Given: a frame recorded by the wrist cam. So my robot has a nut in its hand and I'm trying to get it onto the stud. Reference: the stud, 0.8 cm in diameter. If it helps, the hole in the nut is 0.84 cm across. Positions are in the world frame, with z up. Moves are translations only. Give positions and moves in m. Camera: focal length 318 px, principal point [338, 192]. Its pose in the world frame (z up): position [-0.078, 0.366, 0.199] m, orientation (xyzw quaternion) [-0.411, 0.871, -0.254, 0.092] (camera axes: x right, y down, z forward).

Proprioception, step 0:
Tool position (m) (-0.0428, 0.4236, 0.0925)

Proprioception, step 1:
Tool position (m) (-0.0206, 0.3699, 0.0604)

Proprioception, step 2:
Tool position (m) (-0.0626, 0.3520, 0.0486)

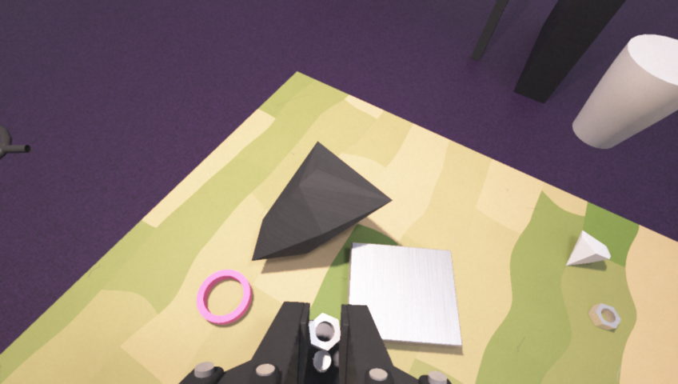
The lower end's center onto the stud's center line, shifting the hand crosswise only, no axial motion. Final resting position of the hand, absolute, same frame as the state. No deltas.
(-0.0704, 0.3589, 0.0486)
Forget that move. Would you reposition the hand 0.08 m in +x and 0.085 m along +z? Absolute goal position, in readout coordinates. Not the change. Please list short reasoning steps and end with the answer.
Now at (-0.0626, 0.3520, 0.0486)
Move by (0.0800, 0.0000, 0.0850)
x: -0.0626 + 0.0800 = 0.0174
y: 0.3520 + 0.0000 = 0.3520
z: 0.0486 + 0.0850 = 0.1336
So: (0.0174, 0.3520, 0.1336)
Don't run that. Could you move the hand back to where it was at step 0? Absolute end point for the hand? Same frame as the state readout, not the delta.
(-0.0428, 0.4236, 0.0925)
